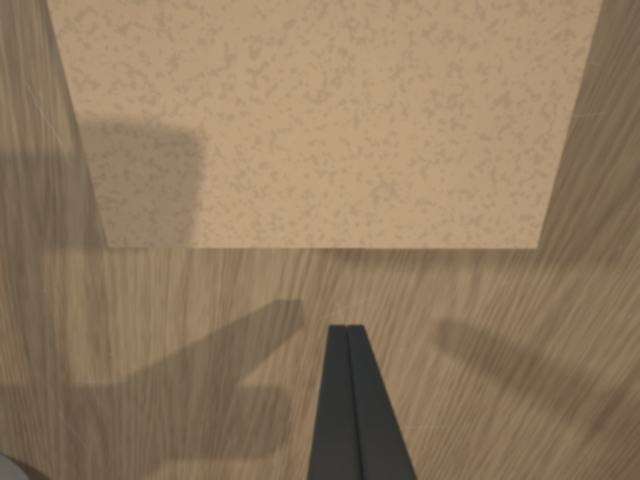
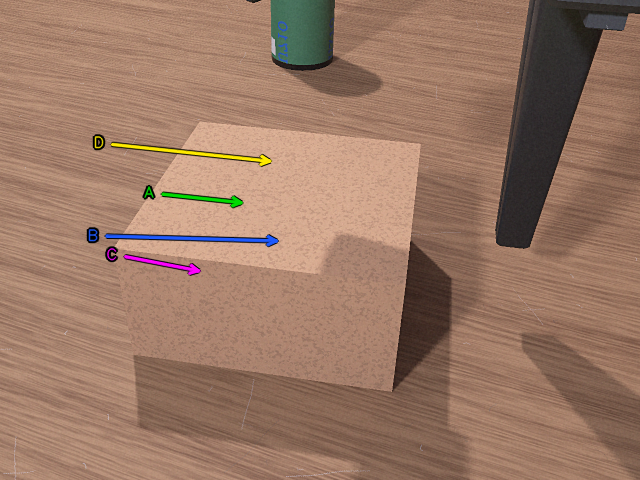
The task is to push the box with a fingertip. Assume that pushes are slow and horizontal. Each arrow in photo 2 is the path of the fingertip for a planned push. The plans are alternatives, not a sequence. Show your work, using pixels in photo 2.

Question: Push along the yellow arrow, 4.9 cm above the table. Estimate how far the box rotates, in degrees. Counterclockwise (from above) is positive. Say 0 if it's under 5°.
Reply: Center of mass: (285, 242)
Path: (112, 144) to (269, 161)
Looking along the push, its line passes 4.3 cm left of the center of mass.
Pushing on the left turns it clockwise.
Answer: -22

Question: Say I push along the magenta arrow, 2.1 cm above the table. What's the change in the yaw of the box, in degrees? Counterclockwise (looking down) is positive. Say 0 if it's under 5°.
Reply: Center of mass: (285, 242)
Path: (125, 256) to (198, 270)
Looking along the push, its line passes 2.2 cm right of the center of mass.
Pushing on the right turns it counterclockwise.
Answer: 6
